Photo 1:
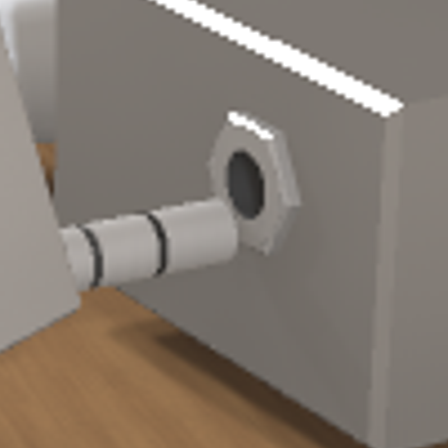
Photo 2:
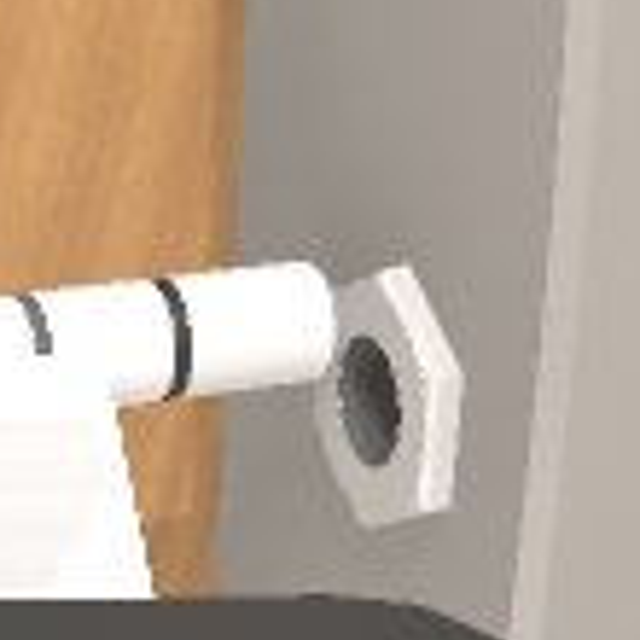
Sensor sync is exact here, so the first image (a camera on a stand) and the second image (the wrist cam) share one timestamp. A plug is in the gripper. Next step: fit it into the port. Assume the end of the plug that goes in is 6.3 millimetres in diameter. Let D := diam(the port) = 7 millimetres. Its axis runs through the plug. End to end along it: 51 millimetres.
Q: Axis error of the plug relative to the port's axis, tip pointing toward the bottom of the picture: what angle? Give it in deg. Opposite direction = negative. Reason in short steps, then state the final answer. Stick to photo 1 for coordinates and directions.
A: Tip at [227, 228]
10 mm back along its center line: [143, 245]
If it were straight, that would be at [143, 246]
The difference has a component of 0.8 px toward the top of the picture
At about 10.16 px/mm, that's 0.8 / 10.16 = 0.1 mm
Its back end leans asin(0.1 / 10) = 1° that way, so its tip points toward the bottom of the picture
=> 1

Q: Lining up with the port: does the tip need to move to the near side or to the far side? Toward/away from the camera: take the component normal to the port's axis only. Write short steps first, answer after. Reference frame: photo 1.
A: Photo 1: tip at [227, 228], port at [245, 184]
Photo 2: tip at [322, 318], port at [369, 401]
Let g be the gap along the axis, d the offset away from photo 1's camera, and s the offset downward in photo 1
s ≈ 3.9 mm
In photo 1 it looks 2.6 mm out along the axis: 0.85 g + 0.53 d = 2.6
In photo 2 it looks -4.8 mm across the axis (down is positive): -1.0 d - 0.02 s = -4.8
Solving: g = 0.1 mm, d = 4.7 mm
=> Near side

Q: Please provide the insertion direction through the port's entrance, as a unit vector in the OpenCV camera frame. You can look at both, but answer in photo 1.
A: [0.85, -0.22, 0.48]

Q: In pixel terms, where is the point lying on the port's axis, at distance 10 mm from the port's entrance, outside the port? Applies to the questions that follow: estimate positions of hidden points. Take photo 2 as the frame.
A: [192, 428]

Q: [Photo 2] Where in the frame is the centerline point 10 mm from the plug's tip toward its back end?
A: [149, 340]

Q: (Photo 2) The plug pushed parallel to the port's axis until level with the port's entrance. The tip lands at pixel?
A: [325, 317]

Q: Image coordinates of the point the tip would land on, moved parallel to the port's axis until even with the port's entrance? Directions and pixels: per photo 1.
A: [229, 228]
